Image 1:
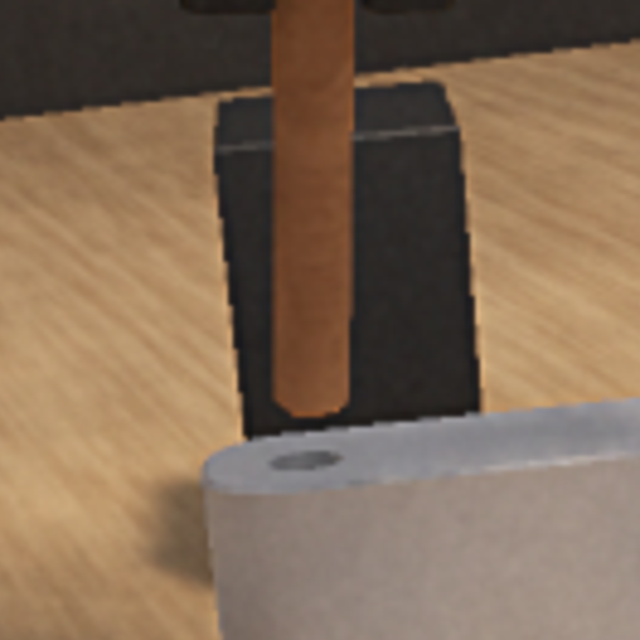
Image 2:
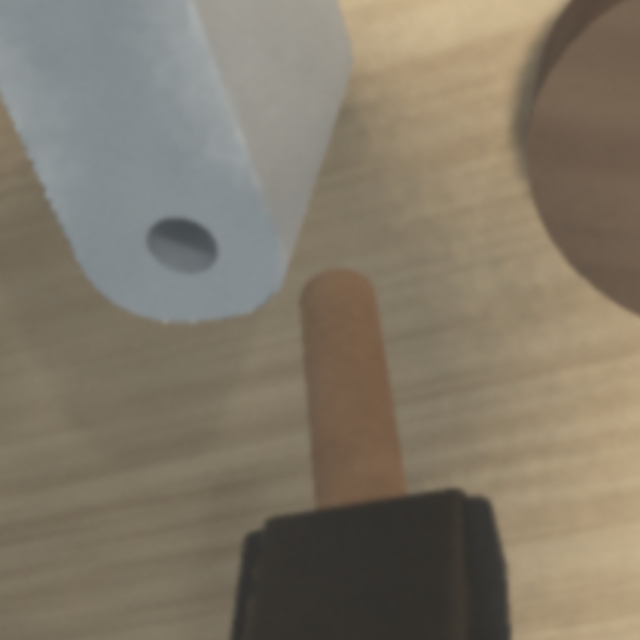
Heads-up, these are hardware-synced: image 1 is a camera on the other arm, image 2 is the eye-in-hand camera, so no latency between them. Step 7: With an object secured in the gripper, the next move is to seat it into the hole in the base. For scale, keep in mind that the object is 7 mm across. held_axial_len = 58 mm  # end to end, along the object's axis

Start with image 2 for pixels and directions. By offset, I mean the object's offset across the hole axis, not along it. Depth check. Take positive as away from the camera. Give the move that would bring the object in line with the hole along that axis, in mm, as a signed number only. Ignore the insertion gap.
+10.0

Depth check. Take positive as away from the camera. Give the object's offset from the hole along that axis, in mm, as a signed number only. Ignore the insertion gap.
-10.0

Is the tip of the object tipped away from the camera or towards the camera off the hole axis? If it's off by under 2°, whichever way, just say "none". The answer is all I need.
away

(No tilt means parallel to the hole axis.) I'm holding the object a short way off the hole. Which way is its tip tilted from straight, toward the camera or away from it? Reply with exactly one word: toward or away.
away

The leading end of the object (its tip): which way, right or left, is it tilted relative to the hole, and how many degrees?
Left, 11°

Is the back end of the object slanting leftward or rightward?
It slants rightward.

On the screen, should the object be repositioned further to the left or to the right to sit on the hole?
It should be repositioned further to the left.

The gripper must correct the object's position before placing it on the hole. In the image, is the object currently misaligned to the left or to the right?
To the right
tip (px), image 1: (311, 402)
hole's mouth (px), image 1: (304, 461)
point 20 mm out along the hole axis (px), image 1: (284, 258)
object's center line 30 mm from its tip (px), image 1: (312, 95)
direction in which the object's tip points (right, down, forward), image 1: [-0.04, 0.77, 0.64]
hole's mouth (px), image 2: (182, 245)
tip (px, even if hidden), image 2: (337, 295)
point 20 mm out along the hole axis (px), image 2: (120, 392)
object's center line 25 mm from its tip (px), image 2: (359, 480)
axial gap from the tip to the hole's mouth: 1.01 cm
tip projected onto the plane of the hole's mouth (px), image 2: (356, 225)
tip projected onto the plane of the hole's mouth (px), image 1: (322, 508)

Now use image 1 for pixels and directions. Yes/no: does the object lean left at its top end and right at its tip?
no
